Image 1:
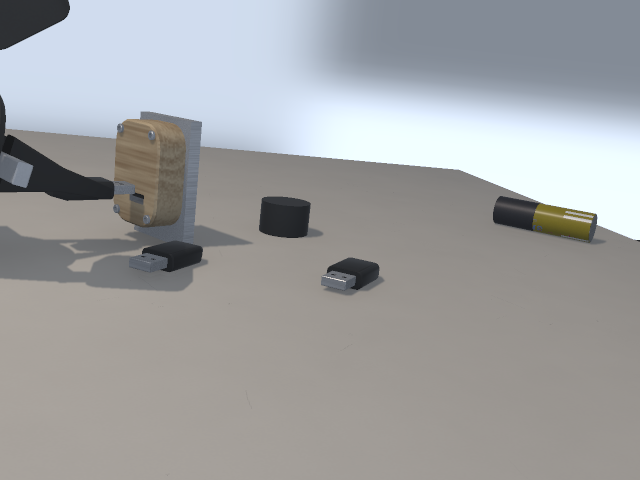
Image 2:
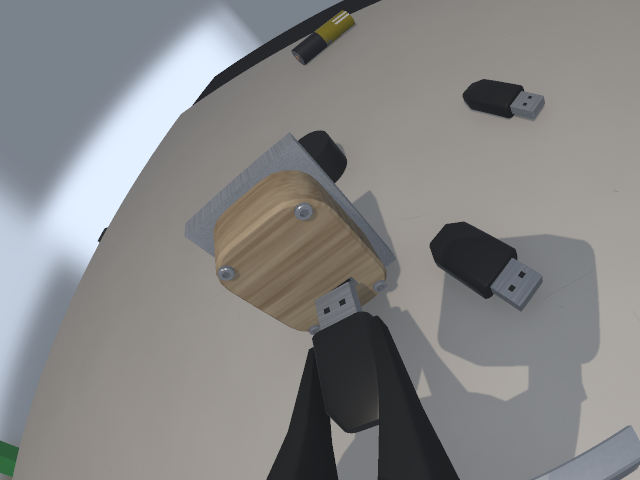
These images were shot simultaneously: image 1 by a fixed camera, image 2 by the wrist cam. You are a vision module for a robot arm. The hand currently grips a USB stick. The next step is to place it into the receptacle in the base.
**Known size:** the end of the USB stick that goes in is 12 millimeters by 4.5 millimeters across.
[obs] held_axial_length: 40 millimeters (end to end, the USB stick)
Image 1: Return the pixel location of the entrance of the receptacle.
x=136, y=197
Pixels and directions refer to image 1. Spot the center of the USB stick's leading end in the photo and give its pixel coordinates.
x=129, y=187
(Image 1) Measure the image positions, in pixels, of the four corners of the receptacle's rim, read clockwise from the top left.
x=129, y=190, x=144, y=195, x=143, y=205, x=129, y=200
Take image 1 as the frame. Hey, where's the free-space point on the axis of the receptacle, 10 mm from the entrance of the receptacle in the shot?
x=119, y=198
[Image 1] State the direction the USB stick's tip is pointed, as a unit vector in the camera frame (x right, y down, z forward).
[0.76, -0.07, 0.65]
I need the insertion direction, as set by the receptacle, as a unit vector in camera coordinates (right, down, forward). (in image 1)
[0.67, -0.09, 0.74]
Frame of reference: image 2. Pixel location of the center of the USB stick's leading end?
x=334, y=293
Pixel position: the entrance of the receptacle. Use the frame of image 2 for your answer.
x=339, y=291
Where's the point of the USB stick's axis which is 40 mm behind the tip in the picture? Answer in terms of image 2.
x=367, y=424
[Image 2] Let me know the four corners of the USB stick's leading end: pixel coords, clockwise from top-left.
x=314, y=299, x=348, y=280, x=355, y=287, x=322, y=305
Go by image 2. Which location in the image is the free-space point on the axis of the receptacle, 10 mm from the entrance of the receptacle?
x=349, y=315
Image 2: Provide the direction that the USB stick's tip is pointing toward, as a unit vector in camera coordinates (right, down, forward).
[-0.17, -0.69, 0.71]
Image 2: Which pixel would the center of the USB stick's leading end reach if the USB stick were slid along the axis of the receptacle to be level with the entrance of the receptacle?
x=330, y=283
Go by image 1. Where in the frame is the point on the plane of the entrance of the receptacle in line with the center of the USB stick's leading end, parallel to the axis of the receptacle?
x=137, y=187
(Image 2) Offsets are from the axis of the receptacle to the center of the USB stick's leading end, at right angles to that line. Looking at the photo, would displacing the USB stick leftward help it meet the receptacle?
No
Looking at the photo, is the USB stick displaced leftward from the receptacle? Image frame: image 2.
Yes
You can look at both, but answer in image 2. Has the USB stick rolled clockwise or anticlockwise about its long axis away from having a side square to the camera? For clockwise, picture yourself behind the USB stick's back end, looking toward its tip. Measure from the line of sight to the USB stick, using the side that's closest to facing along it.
Anticlockwise
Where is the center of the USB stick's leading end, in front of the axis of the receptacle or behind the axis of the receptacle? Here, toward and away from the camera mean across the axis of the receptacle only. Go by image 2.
In front
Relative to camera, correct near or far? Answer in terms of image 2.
Far
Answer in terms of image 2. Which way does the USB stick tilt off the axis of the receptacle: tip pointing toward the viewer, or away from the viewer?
Toward
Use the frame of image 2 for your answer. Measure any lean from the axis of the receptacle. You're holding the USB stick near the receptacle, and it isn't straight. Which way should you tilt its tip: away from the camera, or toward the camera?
away
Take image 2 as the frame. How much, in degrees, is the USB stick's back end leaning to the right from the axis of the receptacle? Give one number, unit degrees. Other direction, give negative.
-7.0
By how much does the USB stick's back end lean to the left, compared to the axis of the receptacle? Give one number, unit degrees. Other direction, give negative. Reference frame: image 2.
7.0
